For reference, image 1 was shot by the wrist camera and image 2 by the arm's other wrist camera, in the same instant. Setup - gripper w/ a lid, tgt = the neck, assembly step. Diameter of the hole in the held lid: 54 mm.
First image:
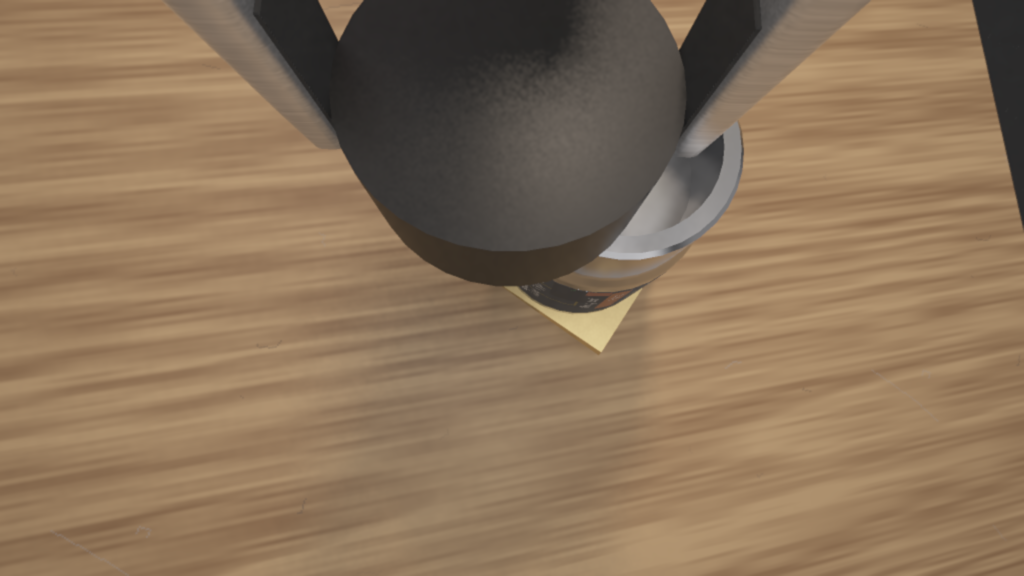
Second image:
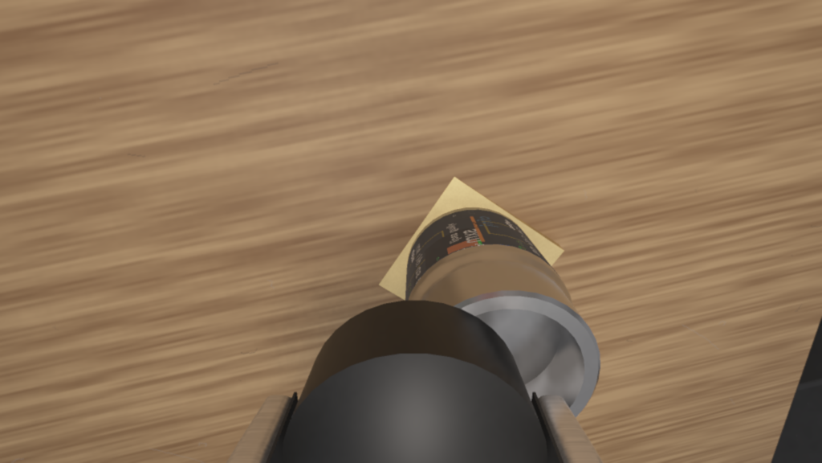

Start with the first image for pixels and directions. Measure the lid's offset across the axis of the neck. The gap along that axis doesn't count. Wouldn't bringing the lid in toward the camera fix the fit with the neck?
No
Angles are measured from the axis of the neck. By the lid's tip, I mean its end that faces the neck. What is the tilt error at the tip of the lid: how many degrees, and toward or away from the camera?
2° toward the camera
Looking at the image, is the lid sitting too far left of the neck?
Yes
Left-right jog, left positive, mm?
-23 mm
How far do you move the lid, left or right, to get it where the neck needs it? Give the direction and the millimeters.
23 mm right
